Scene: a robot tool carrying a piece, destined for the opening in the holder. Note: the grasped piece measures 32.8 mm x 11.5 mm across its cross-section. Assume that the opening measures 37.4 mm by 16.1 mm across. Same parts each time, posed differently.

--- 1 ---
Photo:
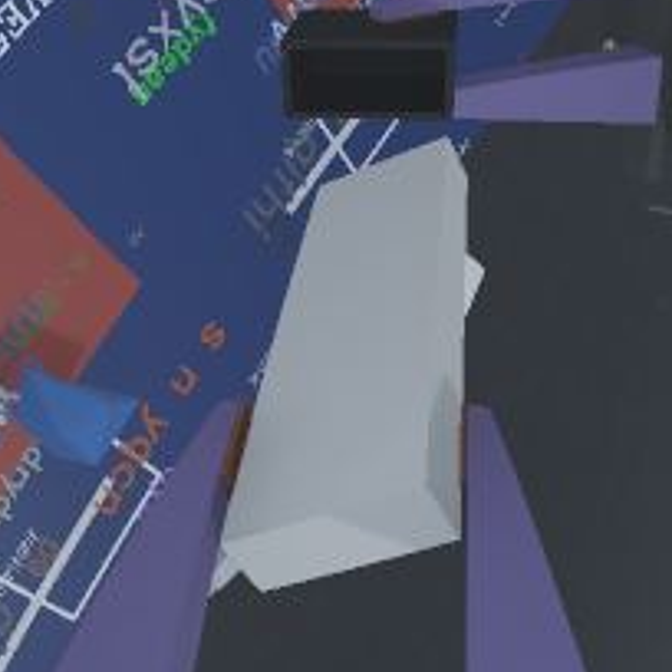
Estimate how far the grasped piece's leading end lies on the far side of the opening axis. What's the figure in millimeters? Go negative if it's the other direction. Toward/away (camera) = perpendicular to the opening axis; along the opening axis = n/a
17.3

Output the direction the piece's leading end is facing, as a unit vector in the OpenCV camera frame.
[-0.03, -0.61, 0.79]

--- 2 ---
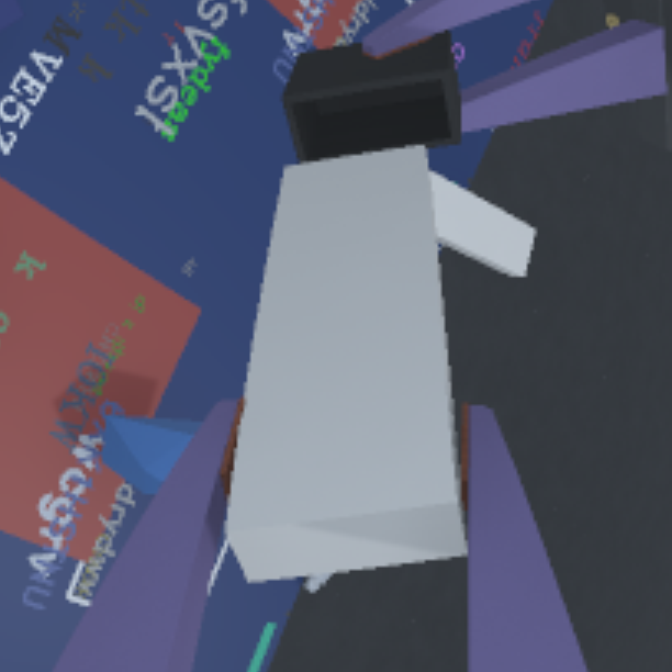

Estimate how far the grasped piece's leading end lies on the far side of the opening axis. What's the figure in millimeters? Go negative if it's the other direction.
6.3

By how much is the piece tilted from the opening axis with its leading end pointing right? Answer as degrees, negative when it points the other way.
-3

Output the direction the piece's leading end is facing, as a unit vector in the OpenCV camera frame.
[-0.12, -0.62, 0.78]

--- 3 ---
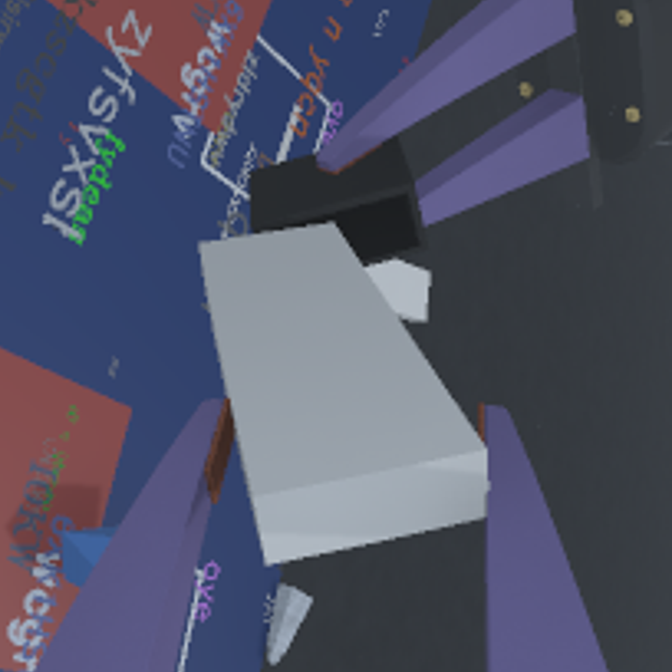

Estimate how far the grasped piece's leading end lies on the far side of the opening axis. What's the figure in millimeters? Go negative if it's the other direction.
-3.5

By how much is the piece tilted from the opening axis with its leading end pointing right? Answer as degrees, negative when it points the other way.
-7

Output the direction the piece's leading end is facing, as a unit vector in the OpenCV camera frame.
[-0.36, -0.41, 0.84]

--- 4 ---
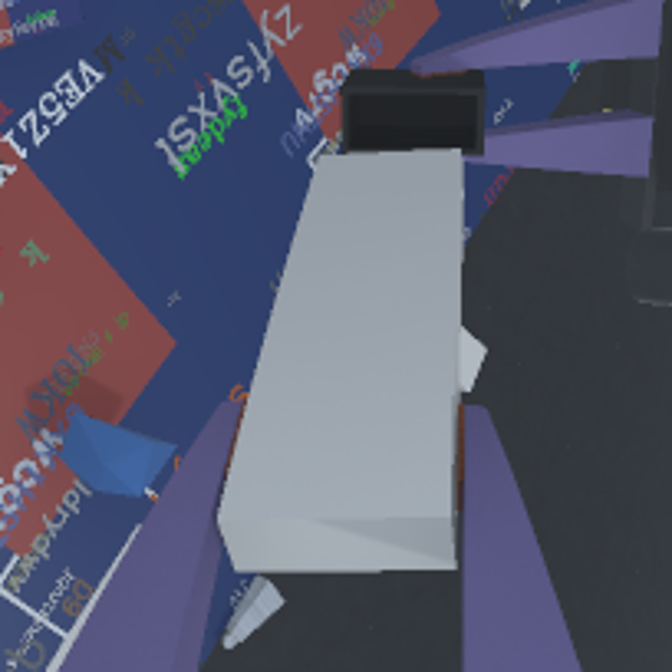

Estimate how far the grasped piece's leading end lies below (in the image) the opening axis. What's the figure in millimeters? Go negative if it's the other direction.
-0.2

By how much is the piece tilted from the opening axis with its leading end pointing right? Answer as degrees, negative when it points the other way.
2

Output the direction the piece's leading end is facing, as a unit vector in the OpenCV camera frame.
[-0.03, -0.63, 0.78]

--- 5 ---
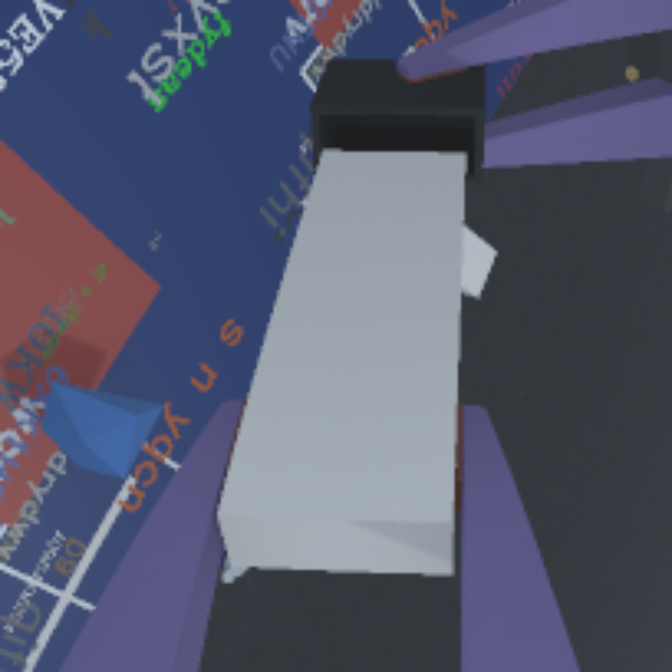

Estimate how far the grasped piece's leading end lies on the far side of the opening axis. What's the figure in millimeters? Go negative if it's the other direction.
1.9

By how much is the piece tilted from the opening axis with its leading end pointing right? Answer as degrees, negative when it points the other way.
0

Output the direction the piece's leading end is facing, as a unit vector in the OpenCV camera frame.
[-0.03, -0.63, 0.78]

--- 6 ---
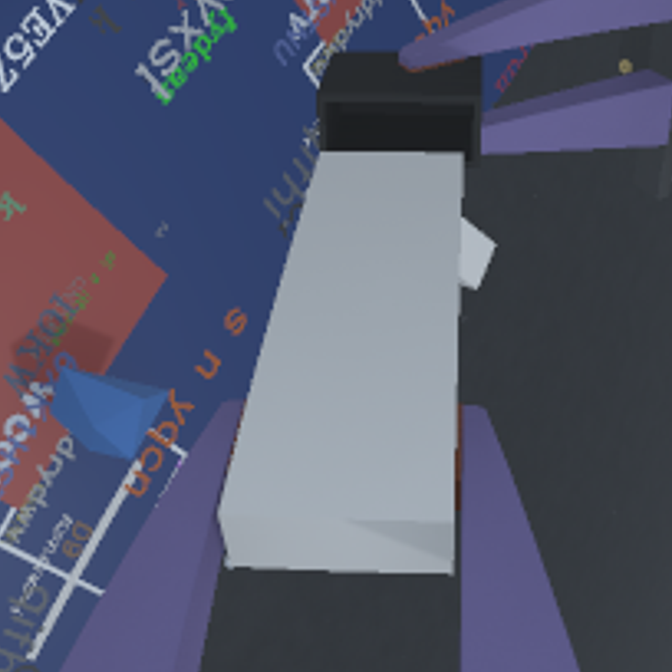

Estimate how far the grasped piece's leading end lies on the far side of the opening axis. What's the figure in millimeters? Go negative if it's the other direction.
0.0

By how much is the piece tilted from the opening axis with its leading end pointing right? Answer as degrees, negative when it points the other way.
0

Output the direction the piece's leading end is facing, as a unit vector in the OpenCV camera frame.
[-0.03, -0.63, 0.78]

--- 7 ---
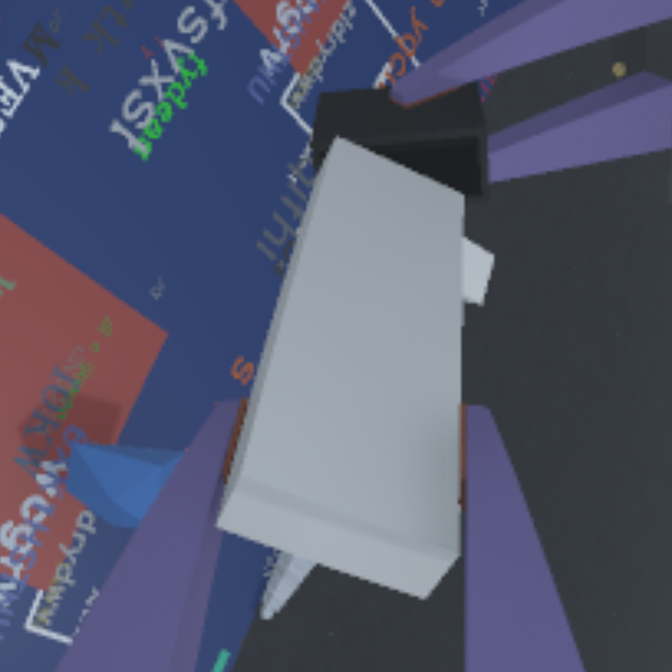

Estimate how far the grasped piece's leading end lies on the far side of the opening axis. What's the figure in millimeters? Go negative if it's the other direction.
0.2

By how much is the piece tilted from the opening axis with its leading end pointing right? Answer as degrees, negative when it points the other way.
4

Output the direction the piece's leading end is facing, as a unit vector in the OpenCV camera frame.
[-0.04, -0.60, 0.80]

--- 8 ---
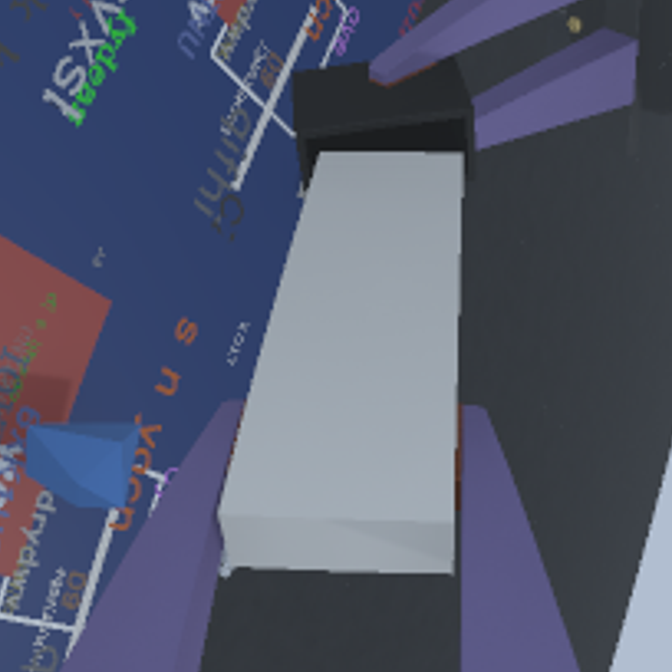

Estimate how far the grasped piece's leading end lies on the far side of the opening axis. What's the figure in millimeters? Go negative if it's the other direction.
2.3

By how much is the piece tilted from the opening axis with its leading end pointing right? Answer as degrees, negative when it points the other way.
10

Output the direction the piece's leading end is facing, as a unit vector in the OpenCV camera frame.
[-0.03, -0.63, 0.78]
